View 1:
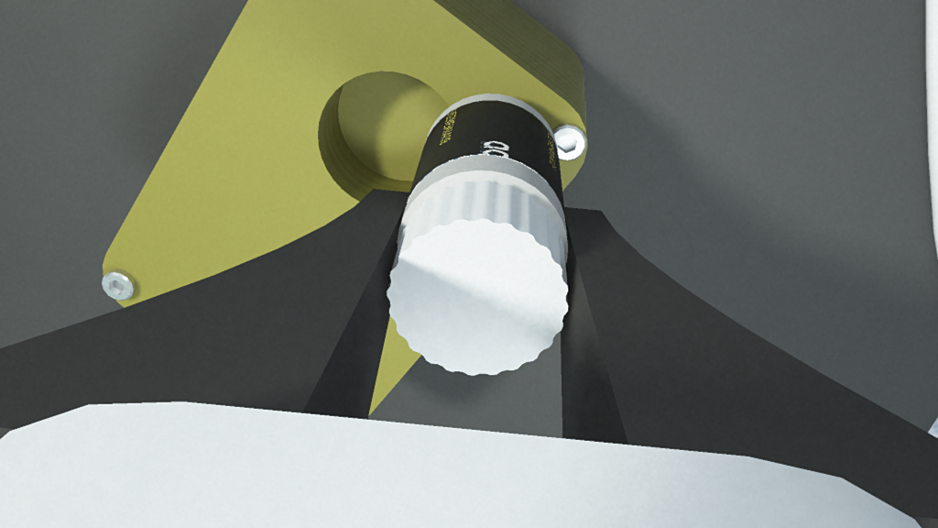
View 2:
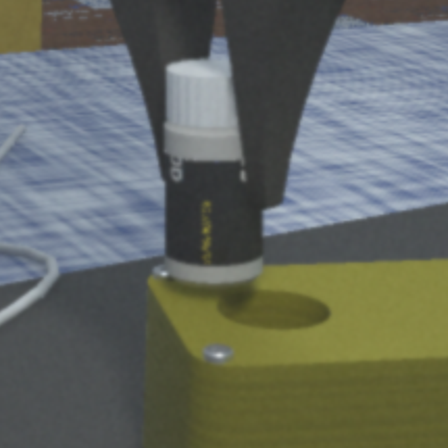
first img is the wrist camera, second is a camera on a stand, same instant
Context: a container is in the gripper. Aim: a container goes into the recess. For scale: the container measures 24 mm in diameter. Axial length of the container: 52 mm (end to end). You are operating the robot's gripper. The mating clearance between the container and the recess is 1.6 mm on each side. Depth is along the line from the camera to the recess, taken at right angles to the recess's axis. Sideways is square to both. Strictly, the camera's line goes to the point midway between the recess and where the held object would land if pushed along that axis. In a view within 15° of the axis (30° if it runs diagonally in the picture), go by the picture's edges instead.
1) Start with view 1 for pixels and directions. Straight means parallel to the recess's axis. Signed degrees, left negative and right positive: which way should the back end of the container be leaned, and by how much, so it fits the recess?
-2.8°

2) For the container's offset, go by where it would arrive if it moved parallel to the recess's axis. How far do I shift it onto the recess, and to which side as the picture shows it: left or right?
18 mm to the left
